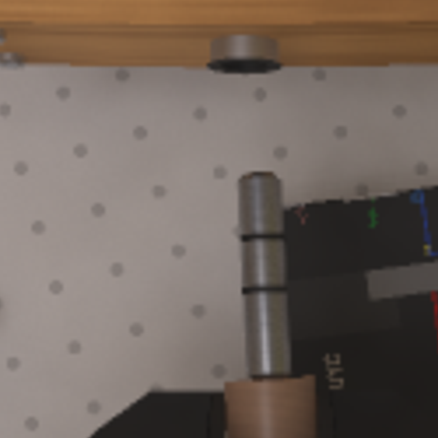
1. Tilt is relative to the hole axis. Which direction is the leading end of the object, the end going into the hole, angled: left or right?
left
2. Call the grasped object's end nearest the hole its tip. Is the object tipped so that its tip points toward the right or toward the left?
Its tip points toward the left.
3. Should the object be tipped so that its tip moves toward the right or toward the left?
Its tip should move toward the right.
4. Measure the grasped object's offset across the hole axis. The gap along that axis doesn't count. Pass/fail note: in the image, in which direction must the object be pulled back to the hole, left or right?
Left
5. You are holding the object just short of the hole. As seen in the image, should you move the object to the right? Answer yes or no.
No
